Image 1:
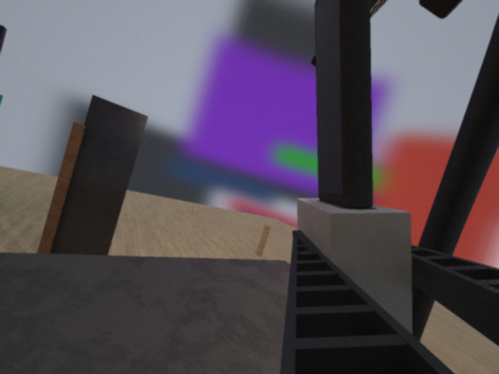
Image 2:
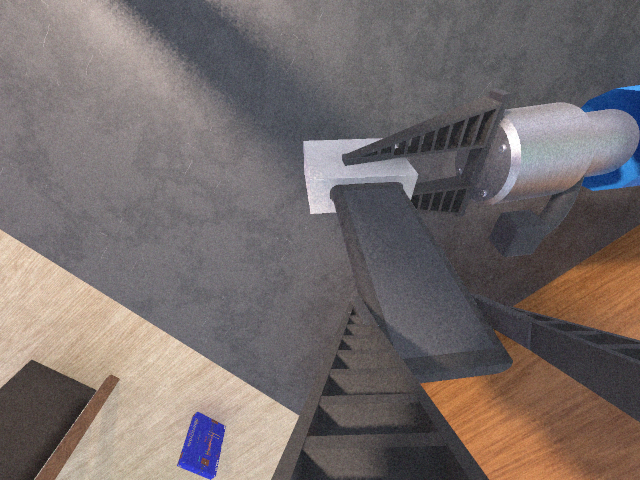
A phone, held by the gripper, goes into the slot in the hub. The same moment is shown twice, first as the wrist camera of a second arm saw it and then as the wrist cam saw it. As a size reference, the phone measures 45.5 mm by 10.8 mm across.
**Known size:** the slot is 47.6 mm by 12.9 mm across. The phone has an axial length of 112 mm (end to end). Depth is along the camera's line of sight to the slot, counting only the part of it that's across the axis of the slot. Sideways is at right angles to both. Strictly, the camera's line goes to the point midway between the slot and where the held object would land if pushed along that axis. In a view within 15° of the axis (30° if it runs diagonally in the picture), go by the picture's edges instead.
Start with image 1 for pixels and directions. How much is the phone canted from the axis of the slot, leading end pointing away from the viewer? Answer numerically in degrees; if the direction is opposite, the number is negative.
0

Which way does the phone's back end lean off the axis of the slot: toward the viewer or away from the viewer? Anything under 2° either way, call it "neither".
neither
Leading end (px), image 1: (340, 203)
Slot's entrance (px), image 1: (340, 203)
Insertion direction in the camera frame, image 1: [0.02, 1.00, 0.02]
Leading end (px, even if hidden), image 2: (367, 192)
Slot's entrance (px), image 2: (366, 192)
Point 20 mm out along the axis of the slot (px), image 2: (375, 210)
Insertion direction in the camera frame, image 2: [-0.12, -0.68, 0.73]
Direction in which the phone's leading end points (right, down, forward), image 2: [-0.12, -0.68, 0.72]
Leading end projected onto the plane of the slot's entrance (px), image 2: (367, 192)
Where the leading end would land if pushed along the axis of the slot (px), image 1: (340, 203)
